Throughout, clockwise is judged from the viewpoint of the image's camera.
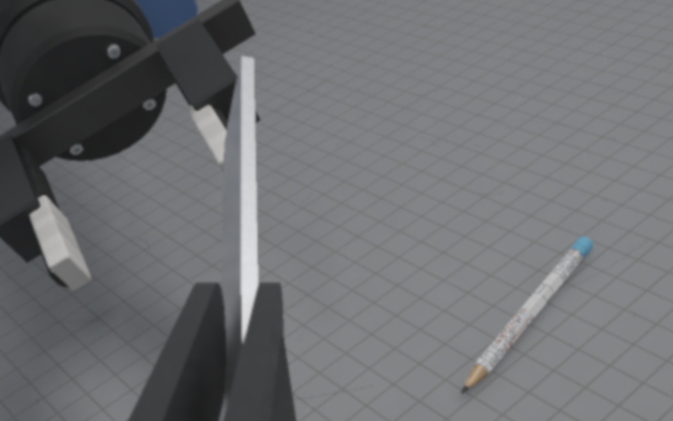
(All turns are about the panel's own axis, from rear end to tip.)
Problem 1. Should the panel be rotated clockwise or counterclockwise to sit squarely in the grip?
counterclockwise
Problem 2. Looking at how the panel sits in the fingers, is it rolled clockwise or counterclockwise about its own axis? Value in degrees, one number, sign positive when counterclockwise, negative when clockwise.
-14
